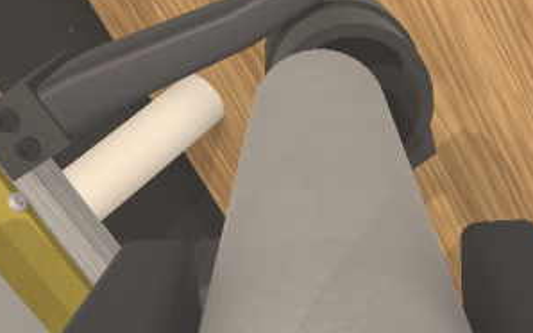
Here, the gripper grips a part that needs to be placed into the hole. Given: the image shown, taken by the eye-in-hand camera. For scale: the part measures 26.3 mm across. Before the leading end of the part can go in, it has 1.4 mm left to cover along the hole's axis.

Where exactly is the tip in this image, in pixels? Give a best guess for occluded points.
[319, 115]
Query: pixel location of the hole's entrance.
[353, 103]
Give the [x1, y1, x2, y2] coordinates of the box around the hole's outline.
[285, 36, 420, 168]
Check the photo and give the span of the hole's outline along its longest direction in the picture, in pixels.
136 px
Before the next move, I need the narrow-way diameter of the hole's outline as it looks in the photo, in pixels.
130 px
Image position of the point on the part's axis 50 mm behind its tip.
[325, 211]
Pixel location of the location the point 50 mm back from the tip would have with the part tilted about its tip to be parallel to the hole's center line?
[341, 210]
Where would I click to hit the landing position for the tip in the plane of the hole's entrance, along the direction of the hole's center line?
[318, 114]
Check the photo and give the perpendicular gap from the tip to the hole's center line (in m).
0.007 m
